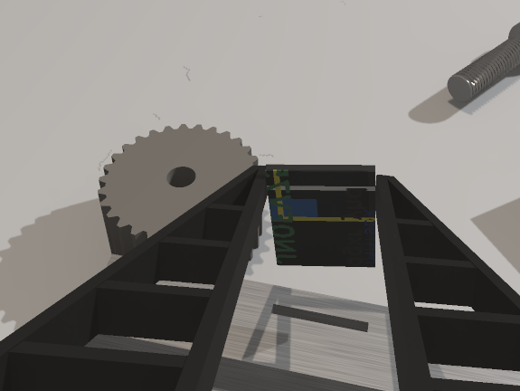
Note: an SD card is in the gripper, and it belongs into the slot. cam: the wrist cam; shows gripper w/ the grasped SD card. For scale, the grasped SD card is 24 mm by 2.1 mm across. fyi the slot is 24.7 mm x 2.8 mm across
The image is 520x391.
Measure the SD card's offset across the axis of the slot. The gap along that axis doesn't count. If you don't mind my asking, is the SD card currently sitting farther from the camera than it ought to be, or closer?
farther
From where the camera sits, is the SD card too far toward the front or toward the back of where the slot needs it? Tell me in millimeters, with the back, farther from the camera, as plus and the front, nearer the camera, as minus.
+6 mm
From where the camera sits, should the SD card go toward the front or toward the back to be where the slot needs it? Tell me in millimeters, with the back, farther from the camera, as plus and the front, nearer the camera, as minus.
-6 mm
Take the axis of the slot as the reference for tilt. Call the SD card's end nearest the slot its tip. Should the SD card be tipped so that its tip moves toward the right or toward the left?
Its tip should move toward the left.
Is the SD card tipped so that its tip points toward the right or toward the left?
Its tip points toward the right.
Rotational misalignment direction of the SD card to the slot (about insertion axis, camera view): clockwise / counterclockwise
counterclockwise
